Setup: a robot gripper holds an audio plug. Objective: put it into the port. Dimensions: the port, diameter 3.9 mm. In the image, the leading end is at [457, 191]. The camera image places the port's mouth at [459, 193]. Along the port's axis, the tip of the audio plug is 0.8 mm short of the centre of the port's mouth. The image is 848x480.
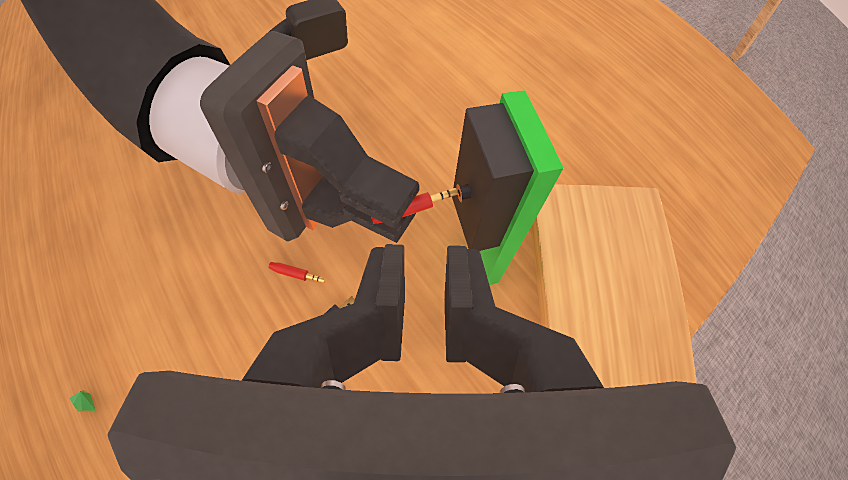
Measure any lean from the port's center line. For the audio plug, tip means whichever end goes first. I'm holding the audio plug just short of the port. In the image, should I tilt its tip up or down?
Down
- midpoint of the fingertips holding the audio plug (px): [407, 213]
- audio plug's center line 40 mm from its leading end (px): [376, 217]
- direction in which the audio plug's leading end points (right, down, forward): [0.92, -0.32, 0.22]
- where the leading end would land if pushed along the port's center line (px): [458, 190]
